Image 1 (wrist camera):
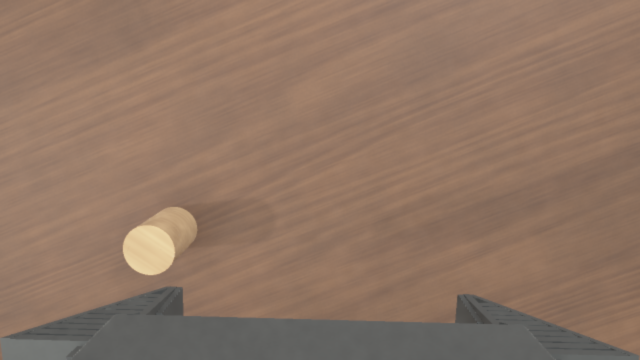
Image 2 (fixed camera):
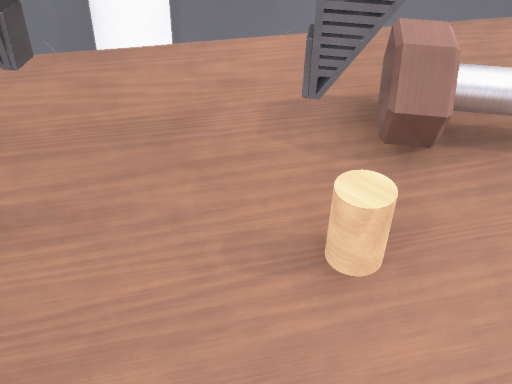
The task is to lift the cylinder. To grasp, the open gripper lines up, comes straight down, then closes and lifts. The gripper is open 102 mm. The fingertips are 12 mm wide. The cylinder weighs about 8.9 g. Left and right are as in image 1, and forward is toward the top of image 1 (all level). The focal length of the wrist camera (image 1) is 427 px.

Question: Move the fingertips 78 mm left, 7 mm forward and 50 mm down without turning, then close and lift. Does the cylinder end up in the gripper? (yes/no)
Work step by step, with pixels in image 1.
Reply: Open fingertips: (57, 241) and (265, 247)
Their height above the table: 18 mm
Way in: clear.
The fingers overlap it by 16 mm from their tips.
Width at the pads: 22 mm
Once gripped, the pads press on it head-on.
Weight: about 8.9 g
Center of mass: (163, 238), 3 mm horizontally from the middle of where it's gripped
The pads can hold that.
Answer: yes

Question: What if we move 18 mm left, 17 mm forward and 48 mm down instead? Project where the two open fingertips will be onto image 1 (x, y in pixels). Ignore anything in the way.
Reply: (177, 223) and (389, 229)

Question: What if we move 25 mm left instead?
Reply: (117, 301) and (388, 309)

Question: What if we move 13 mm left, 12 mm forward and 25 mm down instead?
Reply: (171, 248) and (410, 254)

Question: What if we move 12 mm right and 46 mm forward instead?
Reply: (210, 181) and (497, 188)

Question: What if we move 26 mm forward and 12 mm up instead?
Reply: (167, 246) and (470, 254)
